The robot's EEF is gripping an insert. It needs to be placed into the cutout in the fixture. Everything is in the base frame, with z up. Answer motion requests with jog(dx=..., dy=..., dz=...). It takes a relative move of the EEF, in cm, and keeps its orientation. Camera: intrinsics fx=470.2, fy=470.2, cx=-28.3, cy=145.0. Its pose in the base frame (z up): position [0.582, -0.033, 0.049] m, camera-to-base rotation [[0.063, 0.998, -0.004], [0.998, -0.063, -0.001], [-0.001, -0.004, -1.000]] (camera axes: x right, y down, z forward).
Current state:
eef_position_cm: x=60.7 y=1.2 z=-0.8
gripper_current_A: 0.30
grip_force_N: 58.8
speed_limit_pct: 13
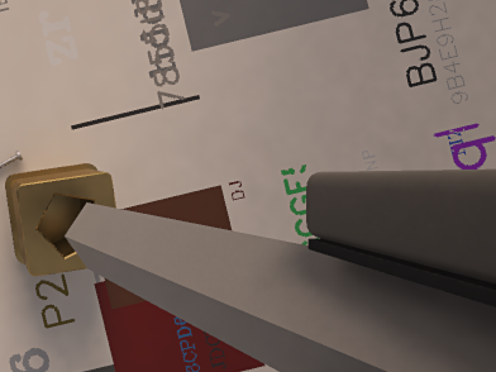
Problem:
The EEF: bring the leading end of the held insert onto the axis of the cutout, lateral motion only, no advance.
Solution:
jog(dx=0.0, dy=-0.3, dz=0.0)

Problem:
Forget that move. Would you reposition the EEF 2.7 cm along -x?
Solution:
jog(dx=-2.7, dy=0.0, dz=0.0)
